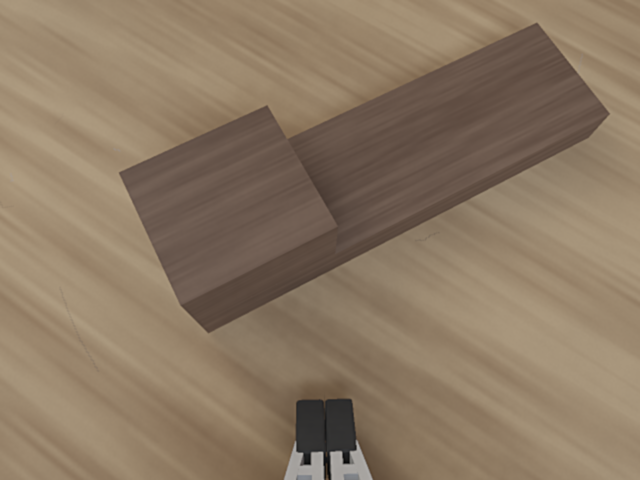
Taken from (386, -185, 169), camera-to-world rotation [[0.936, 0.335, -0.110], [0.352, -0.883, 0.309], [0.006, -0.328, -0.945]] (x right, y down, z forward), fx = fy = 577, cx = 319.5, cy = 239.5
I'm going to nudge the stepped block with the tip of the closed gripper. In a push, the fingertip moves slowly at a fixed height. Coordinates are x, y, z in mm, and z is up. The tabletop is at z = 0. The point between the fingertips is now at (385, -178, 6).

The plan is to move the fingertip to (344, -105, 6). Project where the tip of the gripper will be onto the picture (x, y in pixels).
(282, 142)

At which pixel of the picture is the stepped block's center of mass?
(340, 182)

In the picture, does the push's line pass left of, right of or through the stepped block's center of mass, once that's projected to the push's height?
Left of it

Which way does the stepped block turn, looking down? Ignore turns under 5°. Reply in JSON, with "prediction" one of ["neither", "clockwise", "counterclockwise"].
{"prediction": "clockwise"}
